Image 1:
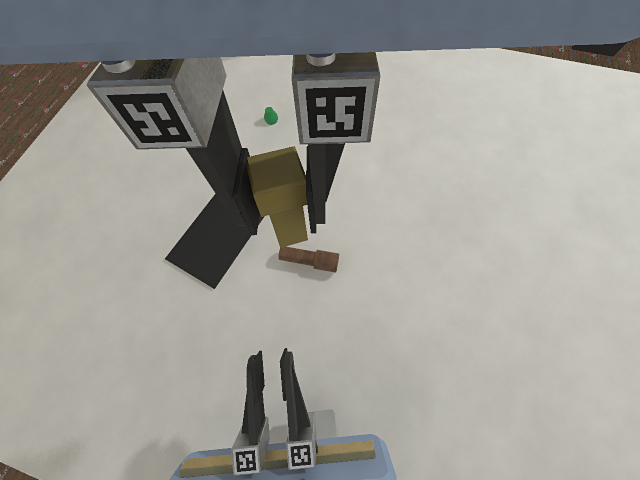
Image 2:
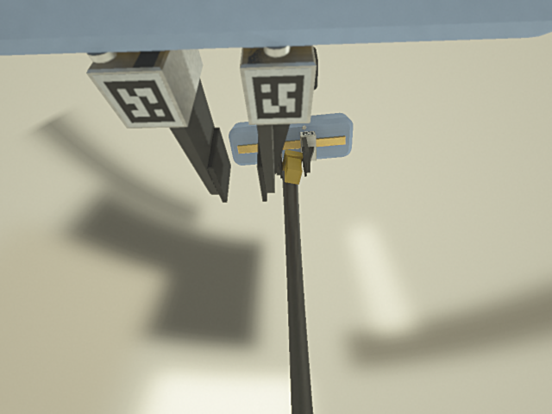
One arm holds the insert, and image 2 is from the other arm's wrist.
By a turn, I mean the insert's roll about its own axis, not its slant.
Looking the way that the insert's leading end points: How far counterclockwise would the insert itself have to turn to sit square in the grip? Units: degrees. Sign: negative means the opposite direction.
-16.5
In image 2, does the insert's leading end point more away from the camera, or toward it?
toward
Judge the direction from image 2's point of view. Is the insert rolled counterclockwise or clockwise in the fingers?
clockwise
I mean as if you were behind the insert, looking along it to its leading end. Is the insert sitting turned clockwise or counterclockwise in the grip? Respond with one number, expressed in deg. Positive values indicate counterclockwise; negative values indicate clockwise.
16.5
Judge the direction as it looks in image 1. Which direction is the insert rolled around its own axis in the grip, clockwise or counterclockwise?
counterclockwise
